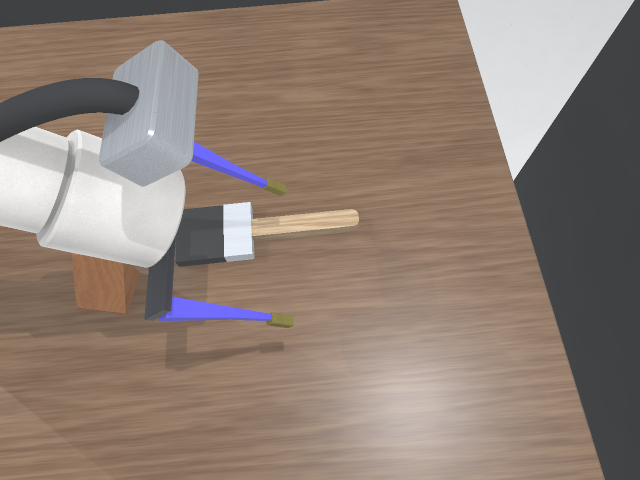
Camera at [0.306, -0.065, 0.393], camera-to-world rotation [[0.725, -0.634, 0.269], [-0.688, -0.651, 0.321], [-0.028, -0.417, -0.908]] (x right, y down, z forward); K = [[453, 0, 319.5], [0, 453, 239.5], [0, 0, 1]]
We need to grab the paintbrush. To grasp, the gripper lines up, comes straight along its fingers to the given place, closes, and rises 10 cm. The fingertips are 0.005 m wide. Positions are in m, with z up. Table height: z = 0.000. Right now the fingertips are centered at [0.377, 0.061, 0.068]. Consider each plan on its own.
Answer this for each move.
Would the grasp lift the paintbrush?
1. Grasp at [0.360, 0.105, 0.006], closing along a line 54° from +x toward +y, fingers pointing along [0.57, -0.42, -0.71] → No.
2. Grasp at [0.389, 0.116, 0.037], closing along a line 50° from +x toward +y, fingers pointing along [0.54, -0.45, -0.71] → No.
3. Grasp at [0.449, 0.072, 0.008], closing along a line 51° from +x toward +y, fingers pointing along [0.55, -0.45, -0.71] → Yes.
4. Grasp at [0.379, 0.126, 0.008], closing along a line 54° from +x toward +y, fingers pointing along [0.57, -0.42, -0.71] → Yes.
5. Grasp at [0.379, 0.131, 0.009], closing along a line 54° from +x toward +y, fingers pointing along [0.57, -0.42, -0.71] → Yes.
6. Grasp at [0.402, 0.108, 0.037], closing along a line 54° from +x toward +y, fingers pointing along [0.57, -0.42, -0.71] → No.
